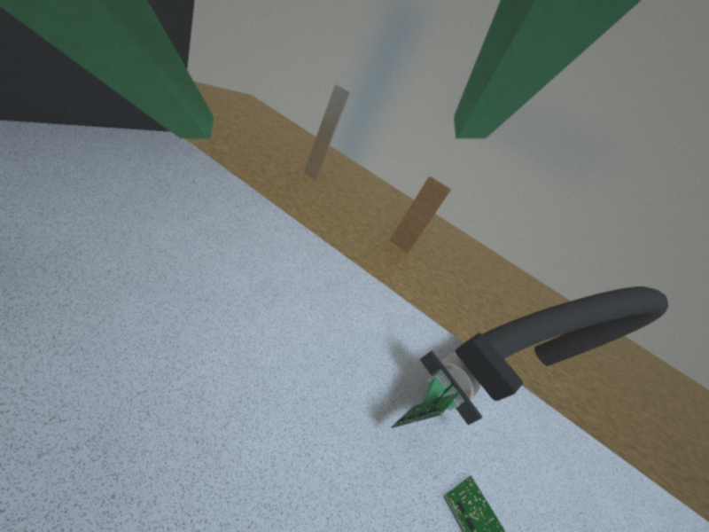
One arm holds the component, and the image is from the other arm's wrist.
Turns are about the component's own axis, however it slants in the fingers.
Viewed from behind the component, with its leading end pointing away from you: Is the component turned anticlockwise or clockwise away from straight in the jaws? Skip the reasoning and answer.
anticlockwise
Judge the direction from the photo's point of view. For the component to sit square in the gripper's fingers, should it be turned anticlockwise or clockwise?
anticlockwise
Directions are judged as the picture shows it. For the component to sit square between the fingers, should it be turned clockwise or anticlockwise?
anticlockwise
